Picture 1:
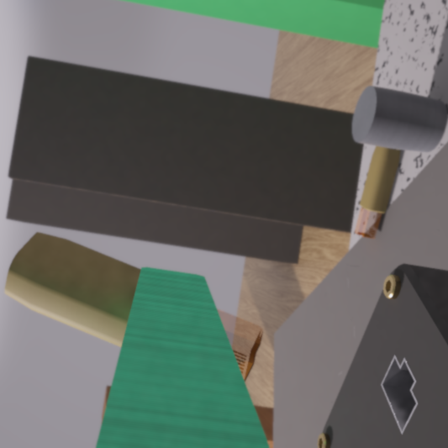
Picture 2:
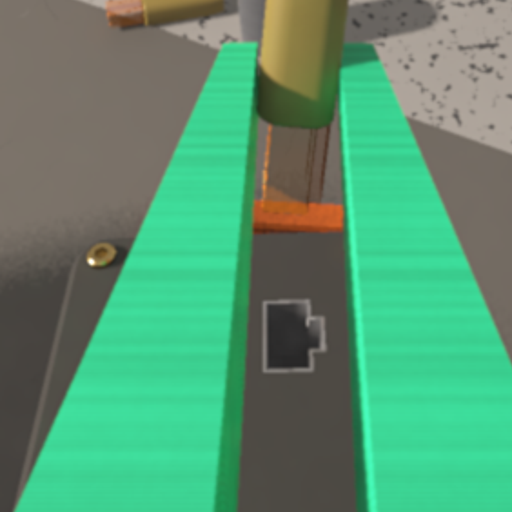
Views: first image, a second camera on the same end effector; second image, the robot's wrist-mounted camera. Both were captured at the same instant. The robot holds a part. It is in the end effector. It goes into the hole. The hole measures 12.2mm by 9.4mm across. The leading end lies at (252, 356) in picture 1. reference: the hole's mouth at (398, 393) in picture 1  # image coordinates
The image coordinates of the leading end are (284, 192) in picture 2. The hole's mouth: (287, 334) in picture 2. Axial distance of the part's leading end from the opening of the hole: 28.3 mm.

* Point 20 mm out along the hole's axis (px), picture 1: (297, 379)
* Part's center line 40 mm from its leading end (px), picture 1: (64, 279)
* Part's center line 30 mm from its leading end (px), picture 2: (305, 9)
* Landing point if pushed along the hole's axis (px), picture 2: (286, 310)
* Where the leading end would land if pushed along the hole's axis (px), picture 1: (390, 376)
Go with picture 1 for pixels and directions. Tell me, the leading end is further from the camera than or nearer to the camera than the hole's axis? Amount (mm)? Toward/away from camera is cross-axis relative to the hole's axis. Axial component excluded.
Further, 3.6 mm
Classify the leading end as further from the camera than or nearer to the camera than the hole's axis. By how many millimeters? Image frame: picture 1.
Further, 3.6 mm
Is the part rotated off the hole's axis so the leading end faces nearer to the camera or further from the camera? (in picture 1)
Nearer
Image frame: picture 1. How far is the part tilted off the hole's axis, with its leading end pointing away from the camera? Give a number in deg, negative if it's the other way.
-7
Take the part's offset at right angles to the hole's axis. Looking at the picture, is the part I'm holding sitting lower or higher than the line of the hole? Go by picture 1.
higher
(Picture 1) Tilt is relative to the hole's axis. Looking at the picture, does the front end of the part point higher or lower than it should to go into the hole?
lower
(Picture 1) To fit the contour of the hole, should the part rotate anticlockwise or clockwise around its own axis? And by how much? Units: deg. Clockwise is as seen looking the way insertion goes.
Anticlockwise, 2°
